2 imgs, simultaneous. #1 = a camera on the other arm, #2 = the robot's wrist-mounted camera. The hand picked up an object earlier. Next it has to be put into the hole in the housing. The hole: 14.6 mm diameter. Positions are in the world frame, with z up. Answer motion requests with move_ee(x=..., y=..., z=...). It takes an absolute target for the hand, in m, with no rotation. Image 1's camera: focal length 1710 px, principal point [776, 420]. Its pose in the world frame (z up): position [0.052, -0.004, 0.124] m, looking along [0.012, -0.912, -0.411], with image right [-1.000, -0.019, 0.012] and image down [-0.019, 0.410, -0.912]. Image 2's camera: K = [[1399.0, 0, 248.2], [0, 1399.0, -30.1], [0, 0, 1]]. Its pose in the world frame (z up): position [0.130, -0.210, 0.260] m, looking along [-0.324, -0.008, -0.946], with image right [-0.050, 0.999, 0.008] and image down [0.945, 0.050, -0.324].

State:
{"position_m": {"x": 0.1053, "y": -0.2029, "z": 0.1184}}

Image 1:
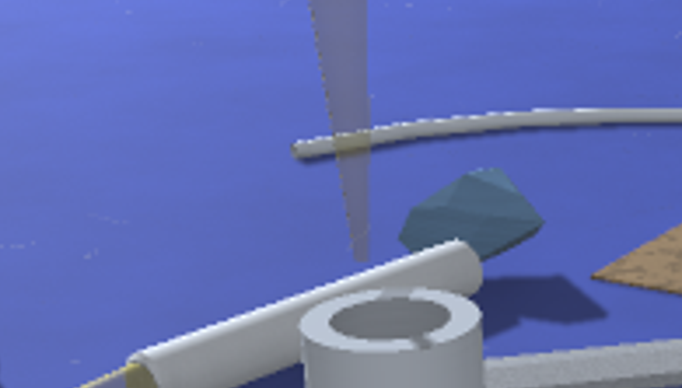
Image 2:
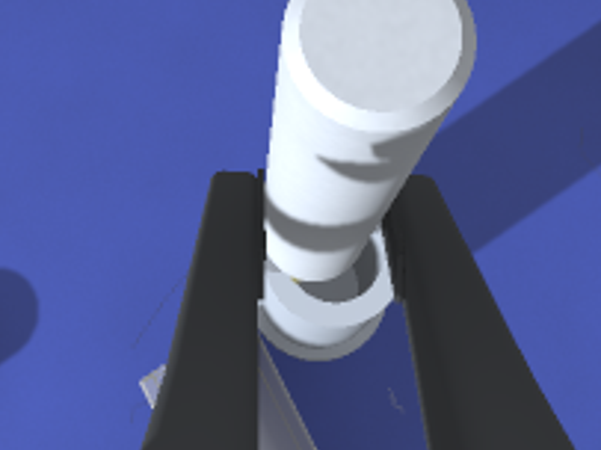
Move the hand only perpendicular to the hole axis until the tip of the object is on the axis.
move_ee(x=0.1009, y=-0.1972, z=0.1184)
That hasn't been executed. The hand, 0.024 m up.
move_ee(x=0.1053, y=-0.2029, z=0.1424)
